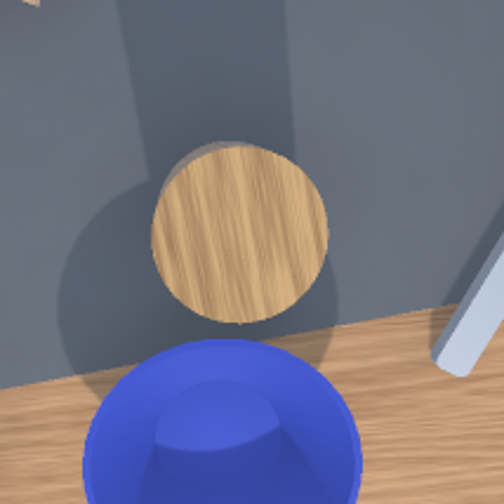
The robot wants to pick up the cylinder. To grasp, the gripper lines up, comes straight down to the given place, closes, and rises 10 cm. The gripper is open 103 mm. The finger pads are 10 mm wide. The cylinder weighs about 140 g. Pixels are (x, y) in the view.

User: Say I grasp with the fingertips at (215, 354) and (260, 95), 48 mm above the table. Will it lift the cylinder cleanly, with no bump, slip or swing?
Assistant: Yes.
